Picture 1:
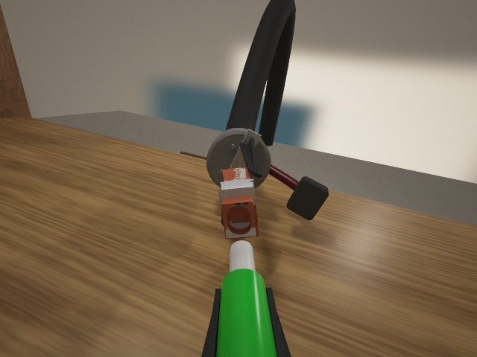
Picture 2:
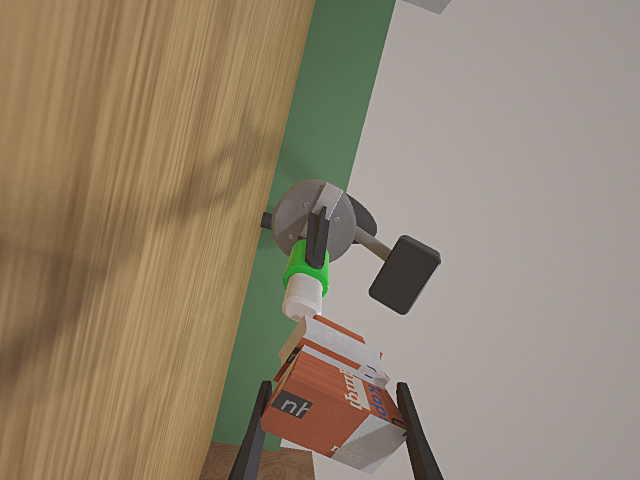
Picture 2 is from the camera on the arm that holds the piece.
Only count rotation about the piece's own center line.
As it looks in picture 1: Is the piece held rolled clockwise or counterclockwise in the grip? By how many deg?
32° counterclockwise
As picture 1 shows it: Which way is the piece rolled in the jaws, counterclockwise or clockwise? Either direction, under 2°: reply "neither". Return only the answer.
counterclockwise
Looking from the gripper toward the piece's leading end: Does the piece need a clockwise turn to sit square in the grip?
no
